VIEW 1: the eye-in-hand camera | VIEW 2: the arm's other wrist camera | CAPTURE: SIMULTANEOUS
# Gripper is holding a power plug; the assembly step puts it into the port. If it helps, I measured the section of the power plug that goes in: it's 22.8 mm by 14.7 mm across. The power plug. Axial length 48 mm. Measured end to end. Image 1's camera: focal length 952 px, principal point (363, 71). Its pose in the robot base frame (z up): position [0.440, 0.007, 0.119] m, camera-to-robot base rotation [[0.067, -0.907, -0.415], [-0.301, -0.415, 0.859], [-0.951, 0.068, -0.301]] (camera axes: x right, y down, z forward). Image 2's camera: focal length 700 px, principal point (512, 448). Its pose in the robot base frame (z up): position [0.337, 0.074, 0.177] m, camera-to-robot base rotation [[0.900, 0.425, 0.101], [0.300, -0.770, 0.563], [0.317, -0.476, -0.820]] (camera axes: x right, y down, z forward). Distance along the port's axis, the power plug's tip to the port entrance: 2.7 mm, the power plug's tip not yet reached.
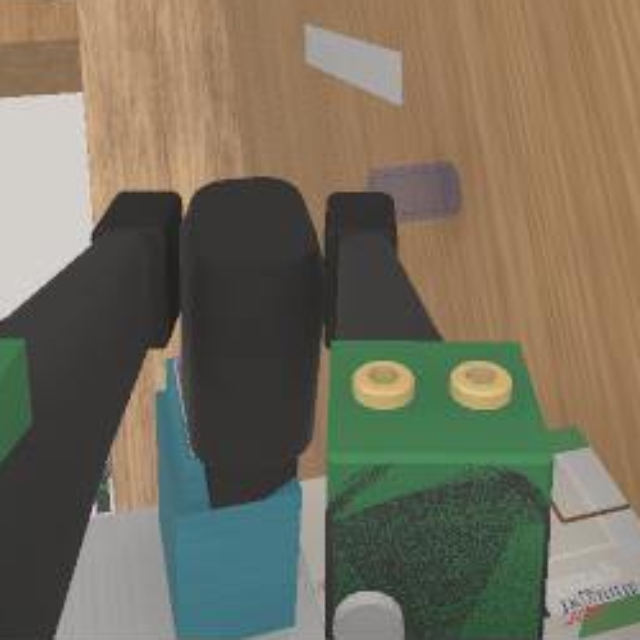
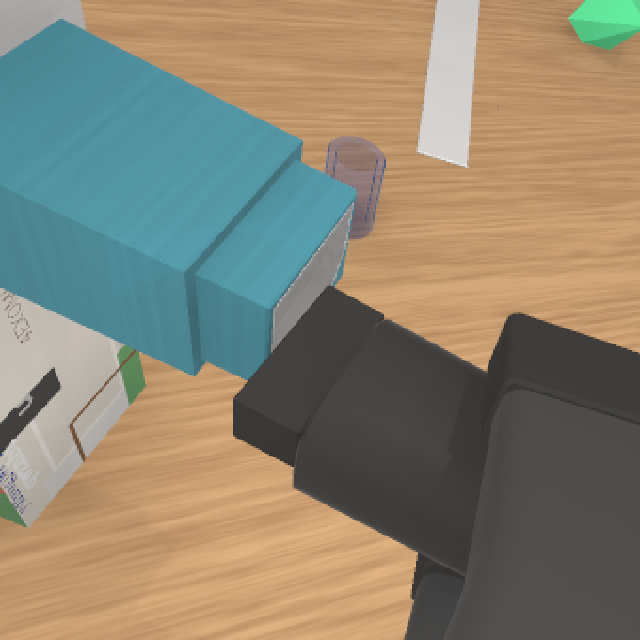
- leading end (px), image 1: (244, 445)
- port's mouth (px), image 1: (225, 398)
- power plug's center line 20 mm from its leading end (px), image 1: (247, 358)
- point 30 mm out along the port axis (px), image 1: (226, 264)
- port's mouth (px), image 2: (311, 289)
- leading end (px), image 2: (280, 370)
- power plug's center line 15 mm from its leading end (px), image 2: (378, 421)
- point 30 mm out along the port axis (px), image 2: (494, 378)
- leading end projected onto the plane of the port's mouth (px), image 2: (262, 361)
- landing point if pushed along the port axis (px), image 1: (244, 457)
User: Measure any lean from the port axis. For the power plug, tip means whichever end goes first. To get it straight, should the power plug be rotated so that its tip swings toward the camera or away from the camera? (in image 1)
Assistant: Toward the camera
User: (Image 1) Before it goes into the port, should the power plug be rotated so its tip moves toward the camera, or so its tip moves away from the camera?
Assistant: It should be rotated so its tip moves toward the camera.
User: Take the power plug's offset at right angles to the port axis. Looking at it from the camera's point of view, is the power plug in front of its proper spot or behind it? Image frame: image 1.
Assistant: front
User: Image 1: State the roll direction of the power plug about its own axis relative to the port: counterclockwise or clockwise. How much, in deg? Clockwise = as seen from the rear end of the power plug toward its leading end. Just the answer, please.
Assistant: 1° clockwise
